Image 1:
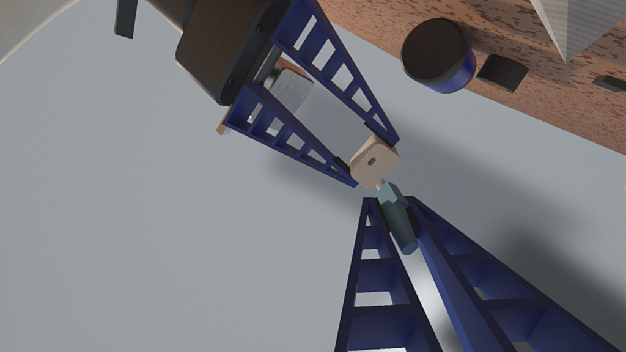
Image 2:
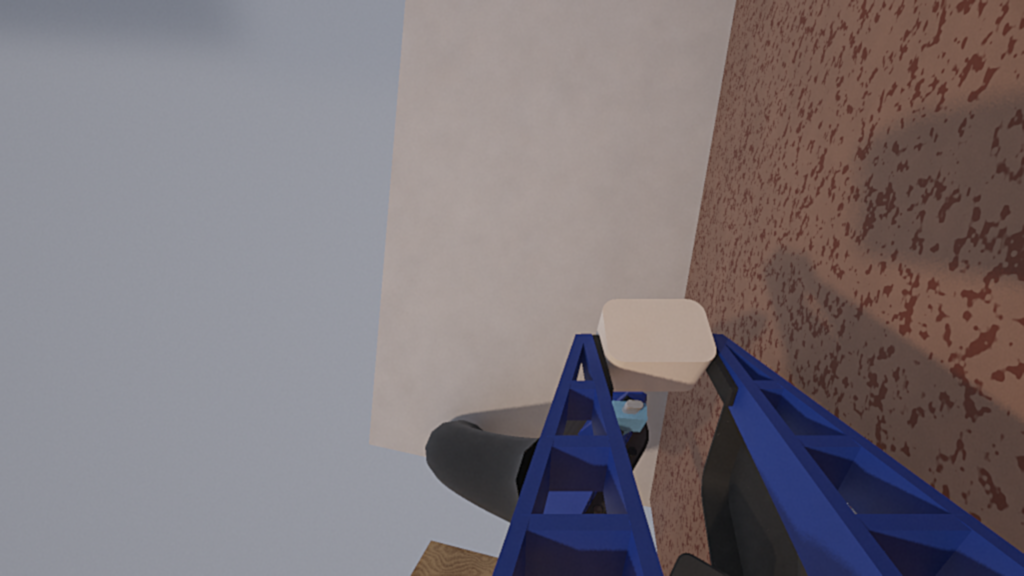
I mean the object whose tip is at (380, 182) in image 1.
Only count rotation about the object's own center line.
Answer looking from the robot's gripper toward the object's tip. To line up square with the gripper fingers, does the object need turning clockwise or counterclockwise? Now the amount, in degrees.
Counterclockwise, 31 deg
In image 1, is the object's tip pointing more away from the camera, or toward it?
Away
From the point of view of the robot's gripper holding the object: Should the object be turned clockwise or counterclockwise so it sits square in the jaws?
Counterclockwise
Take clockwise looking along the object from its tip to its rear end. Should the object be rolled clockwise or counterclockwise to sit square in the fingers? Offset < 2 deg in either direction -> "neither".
Clockwise
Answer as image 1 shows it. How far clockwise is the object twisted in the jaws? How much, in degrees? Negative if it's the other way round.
31
